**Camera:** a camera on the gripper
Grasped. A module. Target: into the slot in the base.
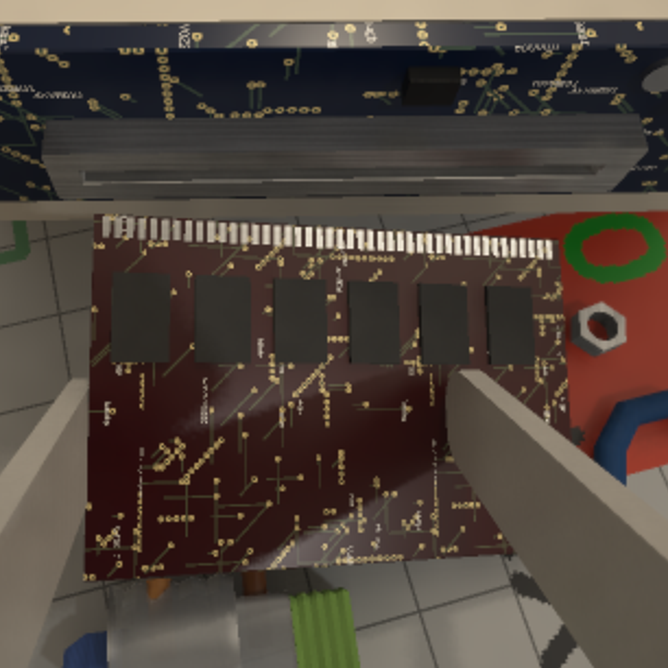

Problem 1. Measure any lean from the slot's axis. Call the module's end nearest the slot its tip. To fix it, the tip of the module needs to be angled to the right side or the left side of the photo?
It needs to be angled to the left side.
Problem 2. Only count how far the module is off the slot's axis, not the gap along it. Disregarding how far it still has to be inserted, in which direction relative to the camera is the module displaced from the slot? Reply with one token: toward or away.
away
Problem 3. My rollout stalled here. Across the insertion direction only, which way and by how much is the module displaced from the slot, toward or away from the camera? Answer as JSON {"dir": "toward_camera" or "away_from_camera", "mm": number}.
{"dir": "away_from_camera", "mm": 7.6}
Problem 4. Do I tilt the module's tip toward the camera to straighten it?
No.
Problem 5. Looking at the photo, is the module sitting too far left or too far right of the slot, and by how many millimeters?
Too far left, 0.7 mm
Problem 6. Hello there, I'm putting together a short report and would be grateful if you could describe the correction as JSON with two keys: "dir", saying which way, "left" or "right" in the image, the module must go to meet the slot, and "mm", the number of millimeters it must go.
{"dir": "right", "mm": 0.7}
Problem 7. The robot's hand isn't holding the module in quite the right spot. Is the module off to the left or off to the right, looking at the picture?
It's off to the left.
